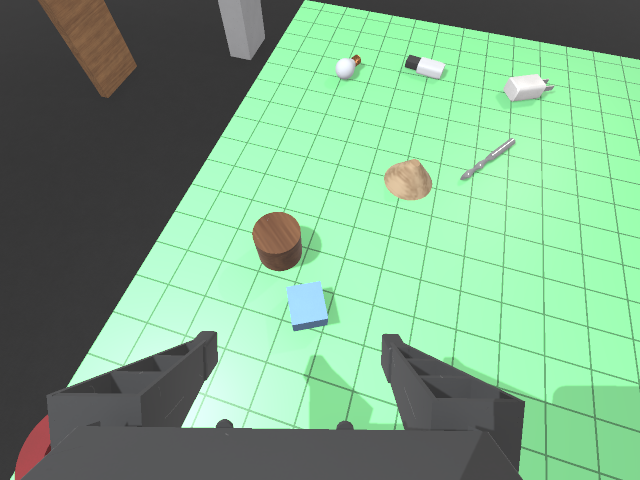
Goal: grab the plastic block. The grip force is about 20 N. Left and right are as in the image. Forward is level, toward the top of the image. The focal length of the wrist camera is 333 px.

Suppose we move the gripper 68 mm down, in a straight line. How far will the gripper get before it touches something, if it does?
All the way

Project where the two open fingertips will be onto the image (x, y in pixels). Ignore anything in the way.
(243, 366) and (364, 368)

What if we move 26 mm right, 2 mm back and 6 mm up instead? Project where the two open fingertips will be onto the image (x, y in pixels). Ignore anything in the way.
(267, 349) and (436, 351)

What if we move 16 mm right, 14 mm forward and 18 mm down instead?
(256, 328) and (400, 330)
